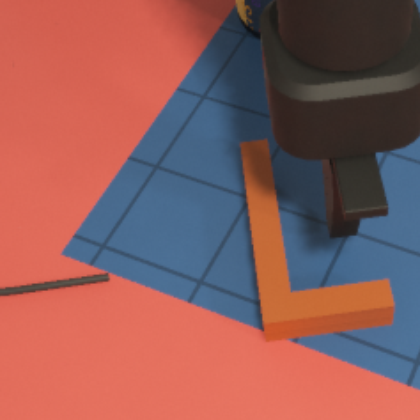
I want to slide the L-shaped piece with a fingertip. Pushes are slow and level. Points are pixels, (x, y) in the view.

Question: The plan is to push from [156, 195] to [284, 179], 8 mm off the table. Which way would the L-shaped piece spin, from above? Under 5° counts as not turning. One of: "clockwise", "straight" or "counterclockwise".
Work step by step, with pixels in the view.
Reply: In the view, it goes mostly right.
The center of mass is at [288, 255].
The push's line passes above the center of mass.
Pushing right, above the center of mass, turns it clockwise.
Answer: clockwise
